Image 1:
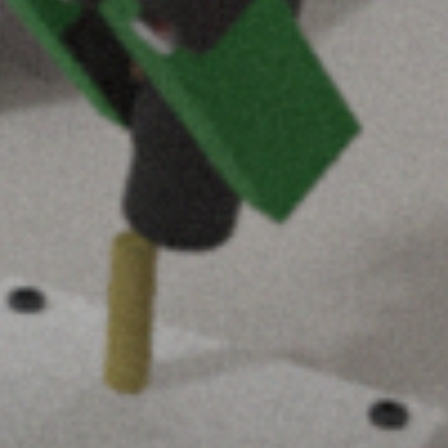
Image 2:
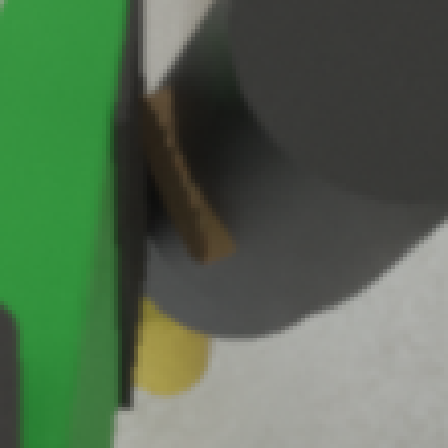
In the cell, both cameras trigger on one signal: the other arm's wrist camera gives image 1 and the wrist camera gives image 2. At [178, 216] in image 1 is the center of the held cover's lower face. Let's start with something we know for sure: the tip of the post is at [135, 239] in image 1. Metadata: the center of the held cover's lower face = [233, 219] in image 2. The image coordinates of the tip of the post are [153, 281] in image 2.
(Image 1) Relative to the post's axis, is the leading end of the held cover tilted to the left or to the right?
Left
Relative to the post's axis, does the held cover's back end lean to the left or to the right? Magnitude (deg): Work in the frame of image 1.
8 deg right
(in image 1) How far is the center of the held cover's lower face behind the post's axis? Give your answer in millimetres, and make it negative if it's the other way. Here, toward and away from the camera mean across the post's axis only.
-2
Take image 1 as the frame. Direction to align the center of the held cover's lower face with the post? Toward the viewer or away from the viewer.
Away
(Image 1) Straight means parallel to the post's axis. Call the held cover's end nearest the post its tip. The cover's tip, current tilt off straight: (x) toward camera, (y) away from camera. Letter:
y
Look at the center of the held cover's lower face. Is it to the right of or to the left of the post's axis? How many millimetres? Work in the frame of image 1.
5 mm right
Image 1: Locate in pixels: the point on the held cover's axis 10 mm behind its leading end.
[194, 147]
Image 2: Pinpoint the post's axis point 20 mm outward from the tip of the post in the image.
[137, 188]
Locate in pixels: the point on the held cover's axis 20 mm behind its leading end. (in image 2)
[316, 125]
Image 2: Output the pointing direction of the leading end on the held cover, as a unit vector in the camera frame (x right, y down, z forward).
[-0.21, 0.37, 0.90]
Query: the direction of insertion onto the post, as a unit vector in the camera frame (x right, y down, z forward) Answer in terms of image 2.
[0.01, 0.39, 0.92]
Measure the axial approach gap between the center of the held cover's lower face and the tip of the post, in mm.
4
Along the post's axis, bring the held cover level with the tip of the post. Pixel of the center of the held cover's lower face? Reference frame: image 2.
[234, 239]
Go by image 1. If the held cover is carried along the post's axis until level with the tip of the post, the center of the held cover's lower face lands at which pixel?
[175, 250]
